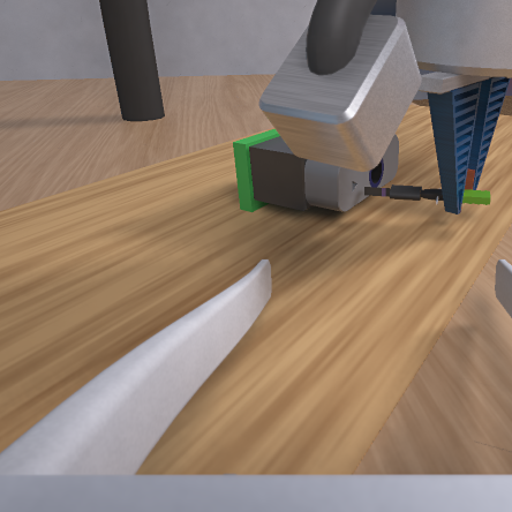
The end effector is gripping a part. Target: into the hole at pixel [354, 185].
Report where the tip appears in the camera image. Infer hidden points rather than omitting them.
(364, 190)
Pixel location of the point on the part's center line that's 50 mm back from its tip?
(458, 195)
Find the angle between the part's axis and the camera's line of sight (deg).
79°
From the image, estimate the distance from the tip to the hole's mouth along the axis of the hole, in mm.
1.8 mm
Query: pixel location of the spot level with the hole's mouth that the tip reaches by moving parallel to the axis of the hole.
(361, 189)
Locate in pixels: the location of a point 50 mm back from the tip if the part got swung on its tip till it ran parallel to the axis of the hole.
(453, 207)
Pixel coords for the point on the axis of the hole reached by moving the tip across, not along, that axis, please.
(357, 186)
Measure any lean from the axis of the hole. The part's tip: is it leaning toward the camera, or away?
toward
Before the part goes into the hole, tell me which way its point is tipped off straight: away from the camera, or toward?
Toward
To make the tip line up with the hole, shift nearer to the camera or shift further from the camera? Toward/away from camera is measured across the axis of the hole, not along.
nearer
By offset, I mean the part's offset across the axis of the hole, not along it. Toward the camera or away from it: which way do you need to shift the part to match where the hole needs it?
Toward
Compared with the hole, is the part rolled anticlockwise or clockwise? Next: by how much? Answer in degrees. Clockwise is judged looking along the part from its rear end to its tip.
Can't tell exactly from this view: somewhere between 29° clockwise and 30° anticlockwise. A closer look or another angle would help.
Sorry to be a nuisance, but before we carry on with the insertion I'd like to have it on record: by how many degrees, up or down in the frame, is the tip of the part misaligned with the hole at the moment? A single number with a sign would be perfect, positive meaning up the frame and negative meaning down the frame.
-7°
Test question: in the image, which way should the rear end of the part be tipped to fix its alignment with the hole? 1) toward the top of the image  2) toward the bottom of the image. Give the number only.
2
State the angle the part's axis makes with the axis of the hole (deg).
16°
